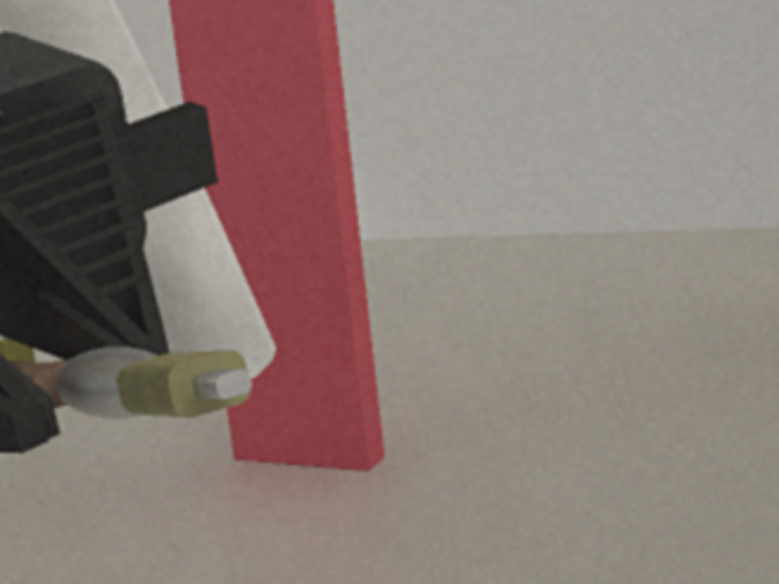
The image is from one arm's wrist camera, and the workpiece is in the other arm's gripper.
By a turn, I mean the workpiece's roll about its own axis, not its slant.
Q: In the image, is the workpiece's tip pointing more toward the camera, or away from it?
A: Toward
